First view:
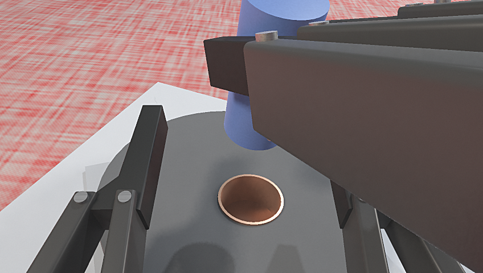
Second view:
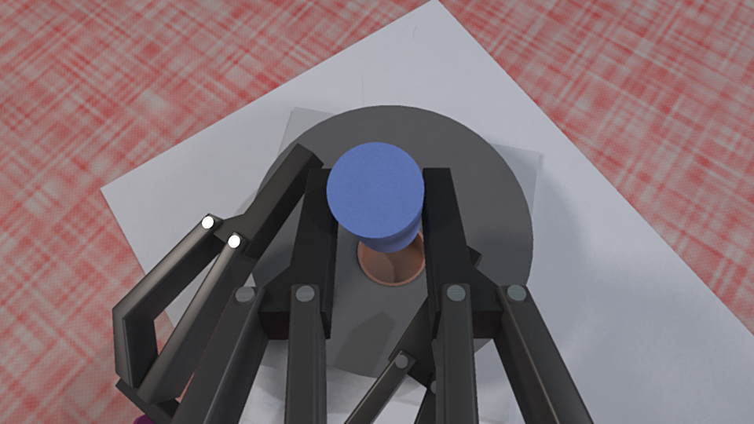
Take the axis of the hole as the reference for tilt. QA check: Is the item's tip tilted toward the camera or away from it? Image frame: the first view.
The tip is tilted 11° away from the camera.
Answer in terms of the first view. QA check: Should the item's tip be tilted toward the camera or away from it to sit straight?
The tip should be tilted 11° toward the camera.
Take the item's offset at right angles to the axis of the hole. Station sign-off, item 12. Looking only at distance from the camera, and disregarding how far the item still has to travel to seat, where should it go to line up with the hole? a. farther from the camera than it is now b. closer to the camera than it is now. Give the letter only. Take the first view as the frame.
a
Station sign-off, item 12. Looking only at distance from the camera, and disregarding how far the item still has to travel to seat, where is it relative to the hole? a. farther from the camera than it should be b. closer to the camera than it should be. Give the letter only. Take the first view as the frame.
b
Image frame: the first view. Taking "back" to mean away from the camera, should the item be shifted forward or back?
back
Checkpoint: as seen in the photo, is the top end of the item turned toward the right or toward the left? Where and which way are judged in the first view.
right
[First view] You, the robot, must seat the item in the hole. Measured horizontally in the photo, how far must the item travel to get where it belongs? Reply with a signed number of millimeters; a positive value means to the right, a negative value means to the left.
+3 mm
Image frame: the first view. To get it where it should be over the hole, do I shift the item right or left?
right
